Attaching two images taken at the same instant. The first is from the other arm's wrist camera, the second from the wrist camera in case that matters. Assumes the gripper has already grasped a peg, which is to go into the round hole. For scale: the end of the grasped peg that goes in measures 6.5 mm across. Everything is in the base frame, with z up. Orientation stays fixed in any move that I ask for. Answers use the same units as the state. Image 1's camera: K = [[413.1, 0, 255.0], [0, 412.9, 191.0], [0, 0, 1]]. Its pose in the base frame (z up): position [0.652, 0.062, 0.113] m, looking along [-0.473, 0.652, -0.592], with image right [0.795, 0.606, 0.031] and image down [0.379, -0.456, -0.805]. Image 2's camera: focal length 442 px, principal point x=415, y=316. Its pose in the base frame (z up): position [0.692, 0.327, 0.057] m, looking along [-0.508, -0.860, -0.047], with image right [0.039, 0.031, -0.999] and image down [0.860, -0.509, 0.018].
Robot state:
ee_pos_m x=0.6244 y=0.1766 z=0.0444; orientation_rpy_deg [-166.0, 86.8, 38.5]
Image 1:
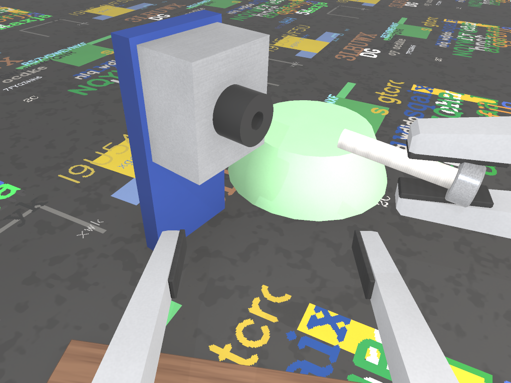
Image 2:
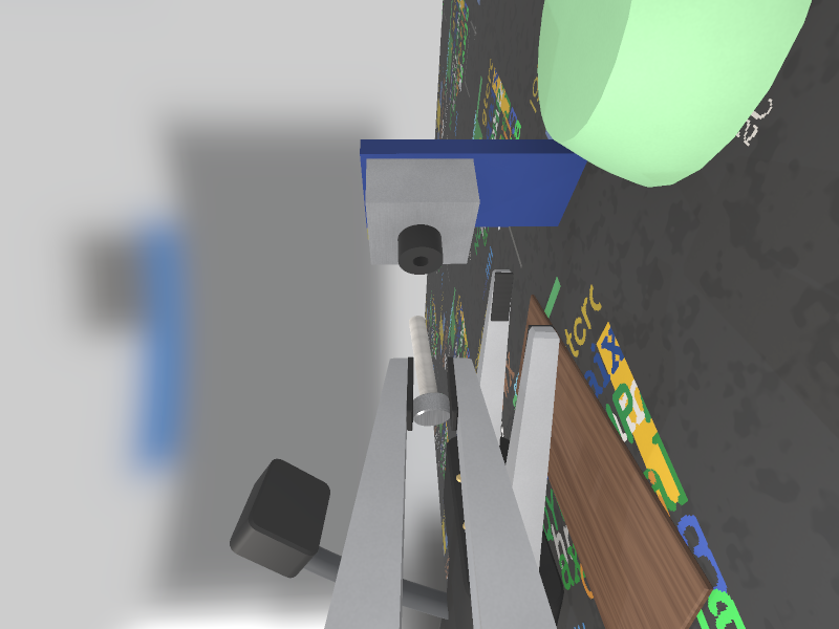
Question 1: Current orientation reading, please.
[-166.0, 86.8, 38.5]
